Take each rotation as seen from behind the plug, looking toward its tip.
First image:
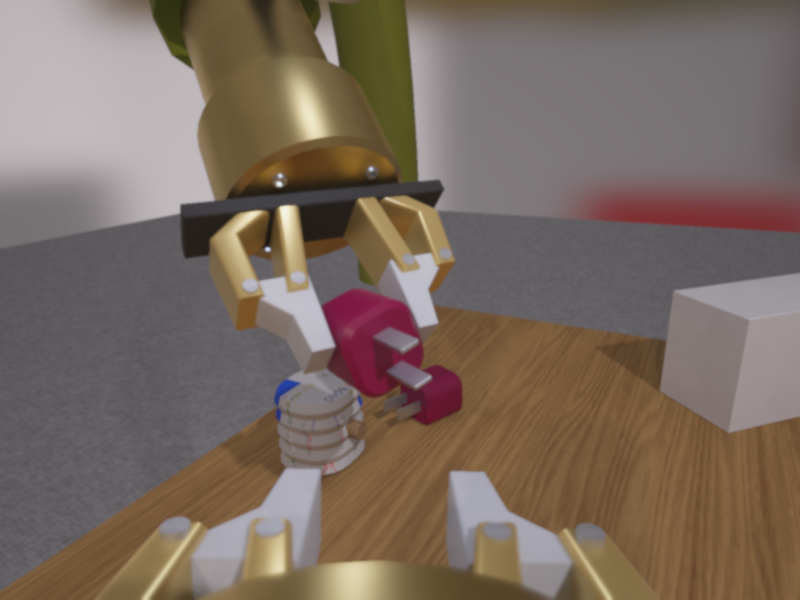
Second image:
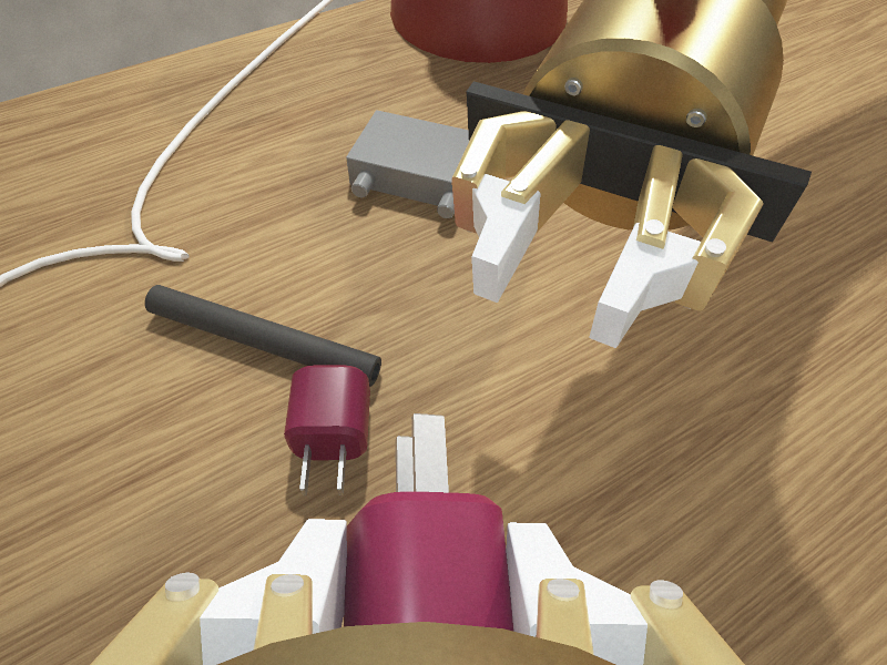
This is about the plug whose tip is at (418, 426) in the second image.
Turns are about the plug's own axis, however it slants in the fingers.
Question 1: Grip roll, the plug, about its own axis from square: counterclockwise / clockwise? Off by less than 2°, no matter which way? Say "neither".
clockwise
